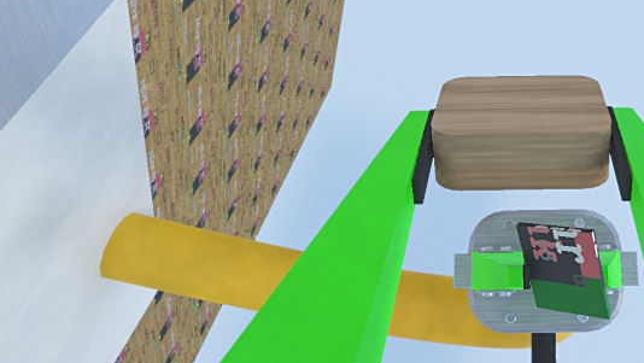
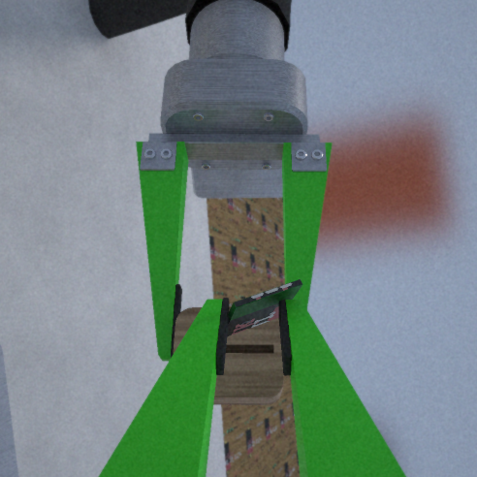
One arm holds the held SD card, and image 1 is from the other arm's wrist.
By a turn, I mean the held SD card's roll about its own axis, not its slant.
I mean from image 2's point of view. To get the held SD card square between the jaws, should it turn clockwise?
Yes
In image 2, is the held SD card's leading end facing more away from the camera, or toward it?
Away
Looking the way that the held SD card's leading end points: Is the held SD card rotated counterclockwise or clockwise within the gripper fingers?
Counterclockwise
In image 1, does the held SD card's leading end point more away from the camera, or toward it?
Toward
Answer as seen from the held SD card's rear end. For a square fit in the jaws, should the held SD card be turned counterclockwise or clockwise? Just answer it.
Clockwise
